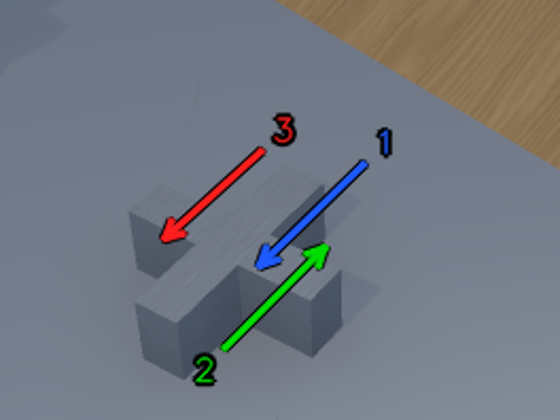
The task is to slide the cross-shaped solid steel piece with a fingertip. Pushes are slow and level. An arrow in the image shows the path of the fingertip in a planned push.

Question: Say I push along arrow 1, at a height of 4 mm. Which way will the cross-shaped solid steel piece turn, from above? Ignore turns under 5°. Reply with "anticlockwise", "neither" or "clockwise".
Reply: neither
